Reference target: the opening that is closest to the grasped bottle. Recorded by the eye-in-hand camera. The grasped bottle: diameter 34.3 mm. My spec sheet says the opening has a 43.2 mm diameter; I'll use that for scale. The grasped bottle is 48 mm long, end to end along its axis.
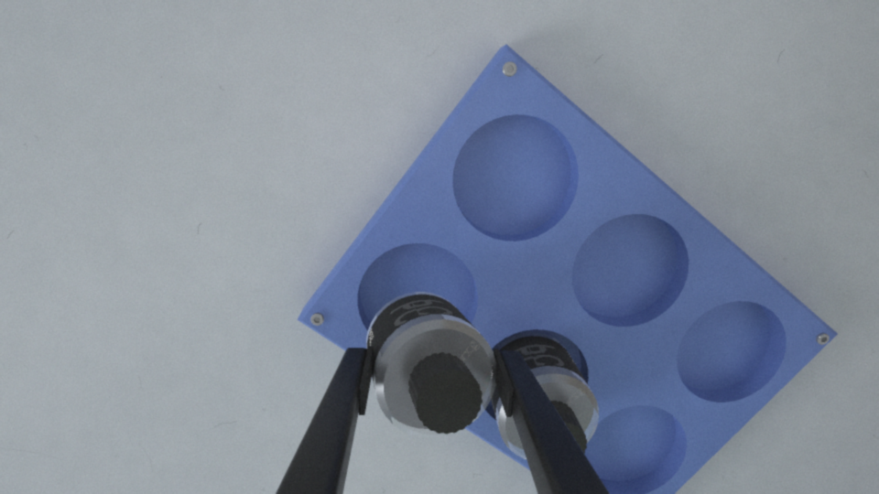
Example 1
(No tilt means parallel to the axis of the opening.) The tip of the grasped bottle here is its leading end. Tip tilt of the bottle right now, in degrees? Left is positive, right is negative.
+10°
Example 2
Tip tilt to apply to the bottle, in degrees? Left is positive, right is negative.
-10°
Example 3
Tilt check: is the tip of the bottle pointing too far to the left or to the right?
left
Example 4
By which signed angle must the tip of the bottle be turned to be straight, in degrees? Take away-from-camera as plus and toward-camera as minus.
-7°
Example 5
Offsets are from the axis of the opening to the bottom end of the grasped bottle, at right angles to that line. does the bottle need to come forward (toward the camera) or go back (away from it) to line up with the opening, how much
forward, 8 mm
